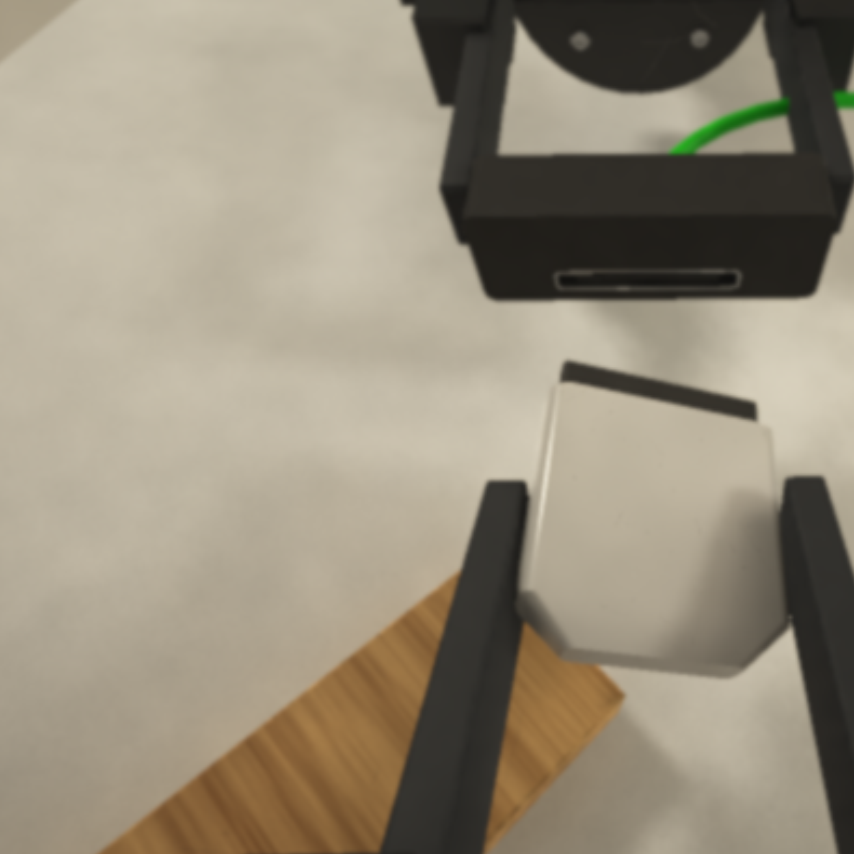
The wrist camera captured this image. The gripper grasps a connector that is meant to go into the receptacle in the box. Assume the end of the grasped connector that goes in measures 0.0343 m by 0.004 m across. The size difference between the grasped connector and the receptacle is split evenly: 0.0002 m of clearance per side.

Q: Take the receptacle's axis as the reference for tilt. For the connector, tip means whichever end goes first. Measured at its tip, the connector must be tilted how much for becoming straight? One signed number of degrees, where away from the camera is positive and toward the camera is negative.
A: -5°

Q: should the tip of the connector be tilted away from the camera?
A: no

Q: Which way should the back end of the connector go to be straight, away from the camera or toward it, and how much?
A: Away from the camera, 5 degrees.

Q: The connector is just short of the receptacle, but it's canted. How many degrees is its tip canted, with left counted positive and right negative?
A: -2°

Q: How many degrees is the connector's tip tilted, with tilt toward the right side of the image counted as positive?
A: 2°

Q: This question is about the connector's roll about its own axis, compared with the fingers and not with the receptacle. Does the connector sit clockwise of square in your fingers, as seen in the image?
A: Yes

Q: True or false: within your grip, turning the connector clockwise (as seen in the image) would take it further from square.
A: True

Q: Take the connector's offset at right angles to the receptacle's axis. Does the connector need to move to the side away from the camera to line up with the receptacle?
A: Yes

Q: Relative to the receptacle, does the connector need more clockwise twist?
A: No.

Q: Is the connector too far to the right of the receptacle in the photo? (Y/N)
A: Y

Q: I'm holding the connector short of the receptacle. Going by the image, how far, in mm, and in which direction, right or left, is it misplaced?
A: 2.2 mm, right

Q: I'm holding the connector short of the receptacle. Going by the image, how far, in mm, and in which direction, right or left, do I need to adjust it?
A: 2.2 mm, left
